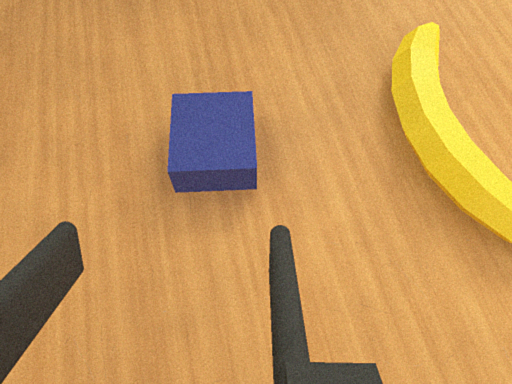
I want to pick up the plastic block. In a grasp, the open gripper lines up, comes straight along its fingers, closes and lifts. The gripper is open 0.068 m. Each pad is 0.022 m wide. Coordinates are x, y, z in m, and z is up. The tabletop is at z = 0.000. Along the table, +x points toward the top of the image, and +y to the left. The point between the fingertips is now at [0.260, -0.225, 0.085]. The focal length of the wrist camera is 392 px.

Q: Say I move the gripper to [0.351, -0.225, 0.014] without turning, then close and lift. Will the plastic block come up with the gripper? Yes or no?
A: Yes

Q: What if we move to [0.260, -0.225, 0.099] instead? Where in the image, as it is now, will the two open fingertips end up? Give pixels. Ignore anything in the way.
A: [65, 232] and [270, 236]

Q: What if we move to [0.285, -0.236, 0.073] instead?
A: [132, 200] and [293, 203]

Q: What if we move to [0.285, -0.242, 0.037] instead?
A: [164, 232] and [299, 234]
